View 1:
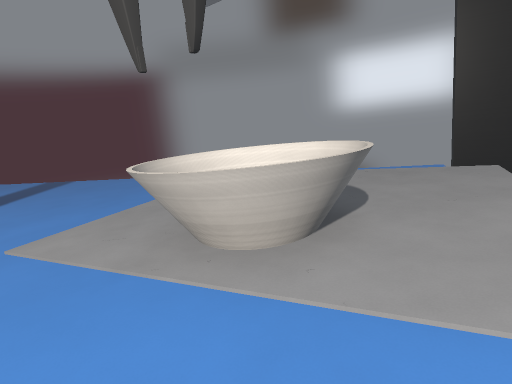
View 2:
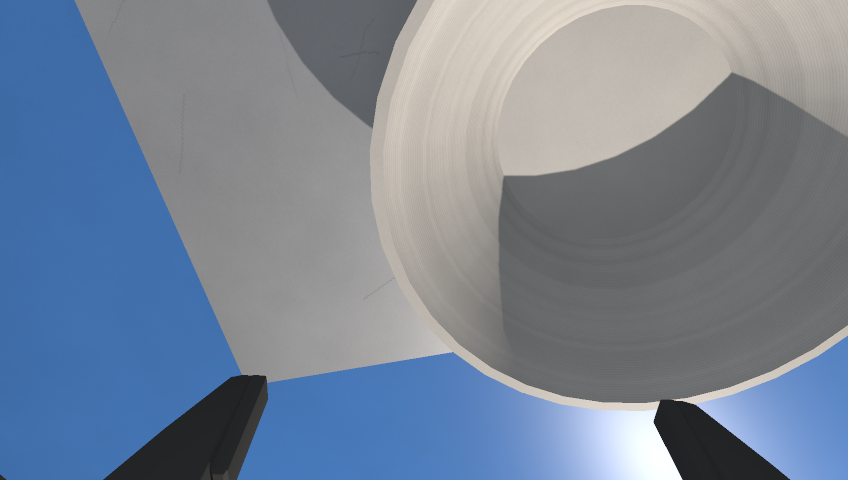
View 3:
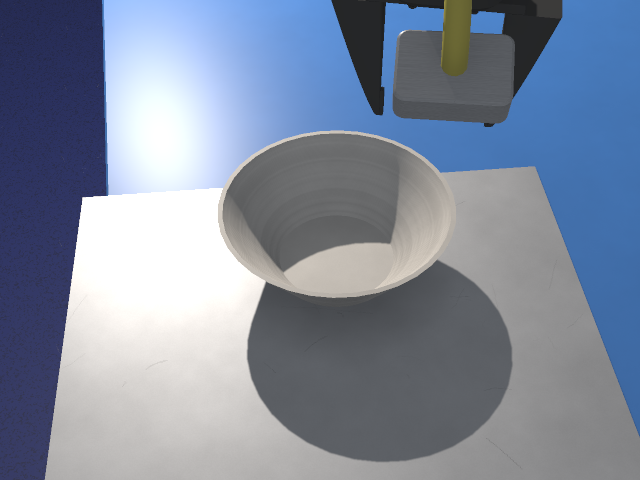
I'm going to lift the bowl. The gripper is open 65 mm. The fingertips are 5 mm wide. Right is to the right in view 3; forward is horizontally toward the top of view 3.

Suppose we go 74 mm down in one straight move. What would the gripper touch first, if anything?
Nothing
